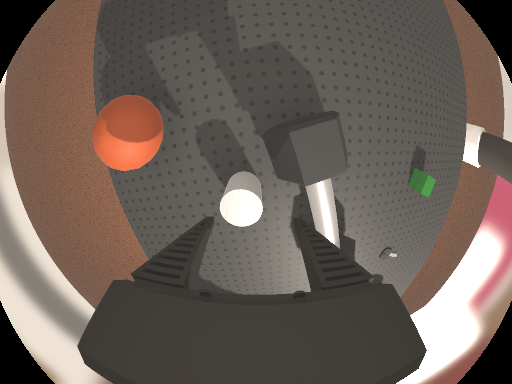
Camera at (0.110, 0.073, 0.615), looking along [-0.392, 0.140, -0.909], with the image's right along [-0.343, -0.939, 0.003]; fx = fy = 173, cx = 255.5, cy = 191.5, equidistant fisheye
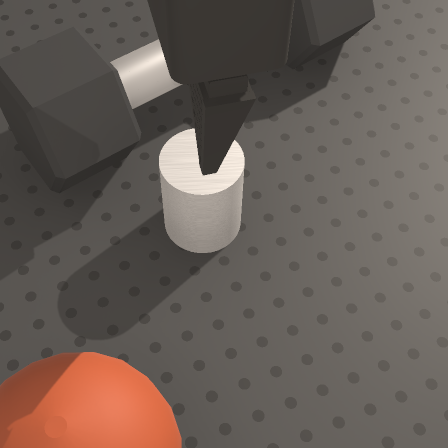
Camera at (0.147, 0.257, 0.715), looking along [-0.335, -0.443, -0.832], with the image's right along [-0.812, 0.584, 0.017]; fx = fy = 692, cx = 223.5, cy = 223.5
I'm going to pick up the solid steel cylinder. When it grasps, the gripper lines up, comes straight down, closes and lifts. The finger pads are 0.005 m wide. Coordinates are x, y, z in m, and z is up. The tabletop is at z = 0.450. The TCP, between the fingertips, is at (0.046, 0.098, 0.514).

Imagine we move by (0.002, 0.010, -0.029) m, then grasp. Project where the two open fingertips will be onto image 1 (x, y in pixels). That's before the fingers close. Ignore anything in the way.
(210, 202) and (275, 203)

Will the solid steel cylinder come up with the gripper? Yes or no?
Yes

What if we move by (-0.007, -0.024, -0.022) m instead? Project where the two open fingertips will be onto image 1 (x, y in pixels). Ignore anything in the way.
(250, 202) and (316, 203)

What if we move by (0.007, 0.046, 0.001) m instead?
(162, 227) and (229, 231)
